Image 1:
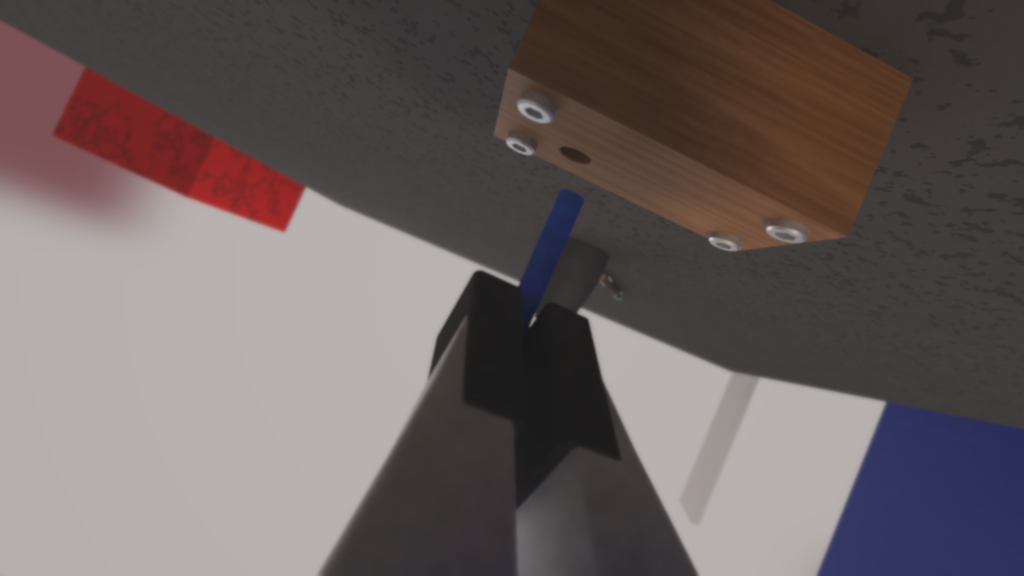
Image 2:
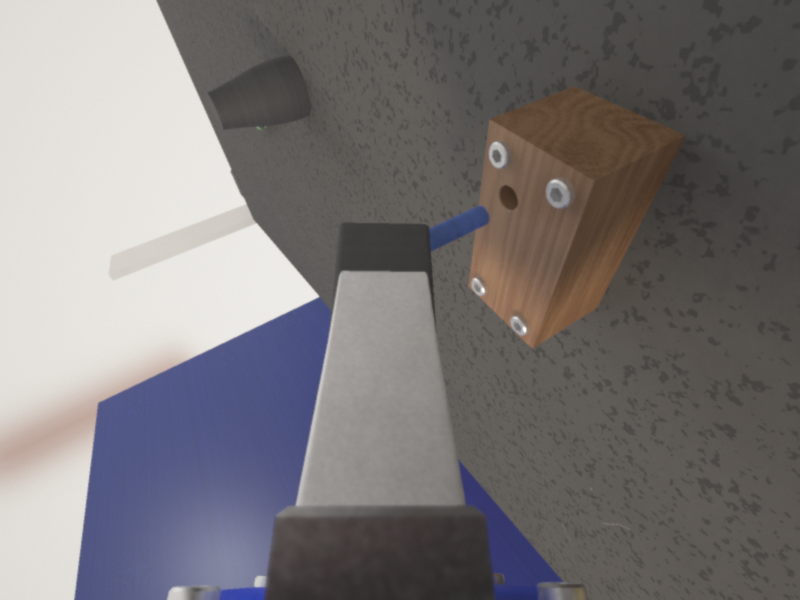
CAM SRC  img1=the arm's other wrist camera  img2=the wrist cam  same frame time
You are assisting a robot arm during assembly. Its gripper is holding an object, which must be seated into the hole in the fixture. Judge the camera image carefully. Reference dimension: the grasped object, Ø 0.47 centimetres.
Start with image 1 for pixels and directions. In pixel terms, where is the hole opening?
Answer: (575, 156)

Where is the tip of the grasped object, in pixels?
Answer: (572, 195)

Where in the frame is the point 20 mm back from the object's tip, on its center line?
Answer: (527, 298)

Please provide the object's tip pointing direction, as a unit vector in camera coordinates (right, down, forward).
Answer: [0.40, -0.91, 0.04]

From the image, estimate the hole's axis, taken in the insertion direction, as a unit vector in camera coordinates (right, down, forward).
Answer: [0.40, -0.91, 0.04]

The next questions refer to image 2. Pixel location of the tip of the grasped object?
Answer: (482, 215)

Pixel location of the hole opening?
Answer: (508, 198)

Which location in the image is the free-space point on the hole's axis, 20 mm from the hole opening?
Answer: (437, 232)

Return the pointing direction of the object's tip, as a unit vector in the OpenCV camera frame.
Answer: [0.85, -0.43, 0.30]

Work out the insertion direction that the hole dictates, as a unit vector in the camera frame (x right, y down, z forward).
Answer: [0.85, -0.43, 0.30]

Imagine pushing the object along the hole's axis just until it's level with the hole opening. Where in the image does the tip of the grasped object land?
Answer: (503, 205)

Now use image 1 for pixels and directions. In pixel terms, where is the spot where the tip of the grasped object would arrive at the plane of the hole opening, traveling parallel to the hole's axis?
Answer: (586, 163)

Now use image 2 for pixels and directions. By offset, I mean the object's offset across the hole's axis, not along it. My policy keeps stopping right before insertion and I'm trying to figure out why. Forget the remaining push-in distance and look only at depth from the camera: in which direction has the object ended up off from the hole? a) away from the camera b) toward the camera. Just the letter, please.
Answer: a

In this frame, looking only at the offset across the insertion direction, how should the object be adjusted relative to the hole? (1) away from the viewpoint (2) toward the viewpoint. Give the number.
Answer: 2

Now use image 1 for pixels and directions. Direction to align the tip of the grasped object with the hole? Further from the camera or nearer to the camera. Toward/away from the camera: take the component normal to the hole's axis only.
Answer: nearer

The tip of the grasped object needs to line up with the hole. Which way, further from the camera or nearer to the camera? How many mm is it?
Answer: nearer, 1 mm
